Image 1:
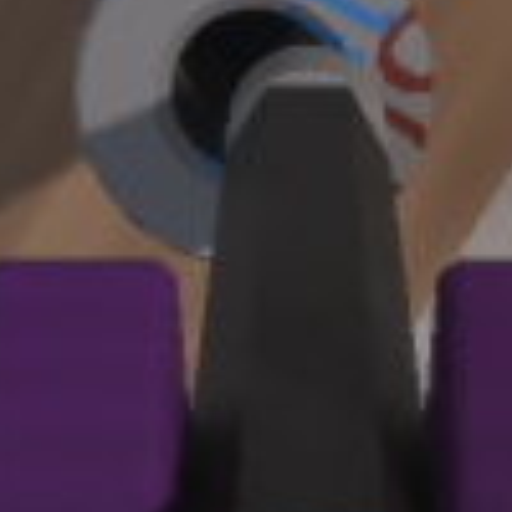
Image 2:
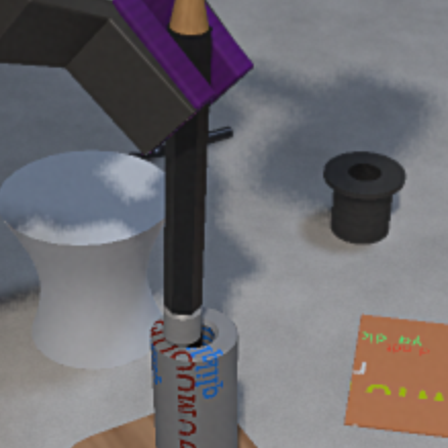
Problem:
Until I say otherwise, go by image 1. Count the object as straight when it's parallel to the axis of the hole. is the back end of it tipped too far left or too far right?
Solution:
left
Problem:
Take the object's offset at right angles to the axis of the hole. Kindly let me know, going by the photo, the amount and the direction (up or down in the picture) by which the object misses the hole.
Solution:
Down, 1.5 mm
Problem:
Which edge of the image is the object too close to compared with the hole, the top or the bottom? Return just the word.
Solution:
bottom
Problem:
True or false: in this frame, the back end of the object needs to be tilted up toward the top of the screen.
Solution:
False
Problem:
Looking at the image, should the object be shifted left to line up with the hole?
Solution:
Yes
